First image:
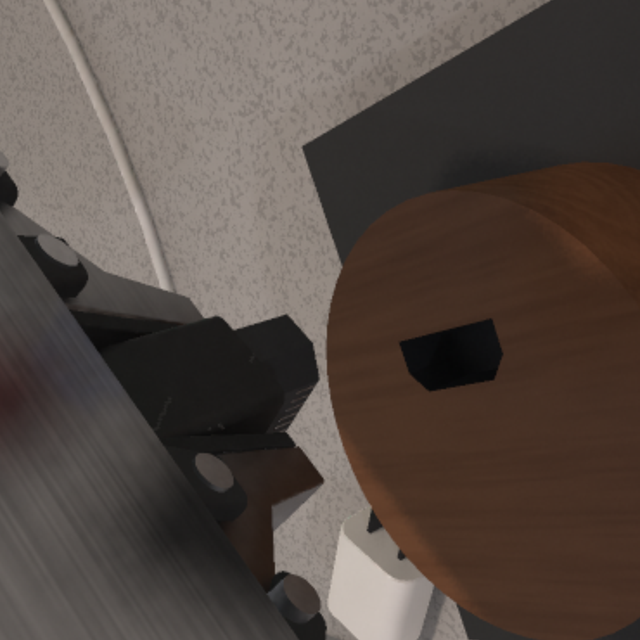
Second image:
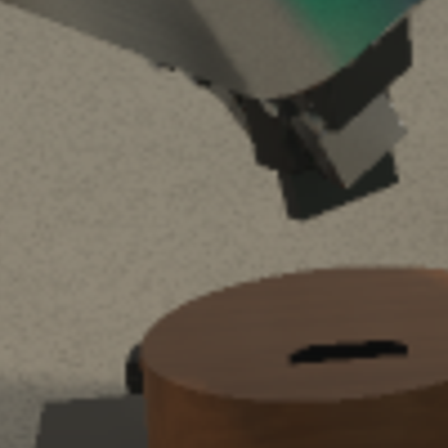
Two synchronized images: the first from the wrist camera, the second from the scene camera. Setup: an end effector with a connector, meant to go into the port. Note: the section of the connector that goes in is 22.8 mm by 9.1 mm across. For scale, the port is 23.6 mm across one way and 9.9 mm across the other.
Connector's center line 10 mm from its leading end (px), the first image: [222, 413]
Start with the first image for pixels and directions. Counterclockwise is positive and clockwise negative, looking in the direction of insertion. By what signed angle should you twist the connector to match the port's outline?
-31°
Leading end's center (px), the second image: [339, 199]
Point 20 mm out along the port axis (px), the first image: [363, 395]
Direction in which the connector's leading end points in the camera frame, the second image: [0.16, 0.95, 0.27]
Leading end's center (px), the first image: [277, 391]
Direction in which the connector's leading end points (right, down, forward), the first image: [0.53, -0.31, 0.79]
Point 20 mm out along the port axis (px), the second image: [342, 258]
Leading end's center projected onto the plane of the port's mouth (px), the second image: [349, 360]
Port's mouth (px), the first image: [451, 358]
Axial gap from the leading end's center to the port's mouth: 34.0 mm
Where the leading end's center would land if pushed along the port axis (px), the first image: [442, 329]
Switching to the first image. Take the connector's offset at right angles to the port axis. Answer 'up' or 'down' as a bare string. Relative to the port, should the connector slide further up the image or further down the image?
down
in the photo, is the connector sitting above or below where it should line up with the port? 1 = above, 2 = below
1
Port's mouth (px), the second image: [348, 351]
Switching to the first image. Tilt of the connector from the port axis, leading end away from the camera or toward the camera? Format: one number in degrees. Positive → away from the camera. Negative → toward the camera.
9
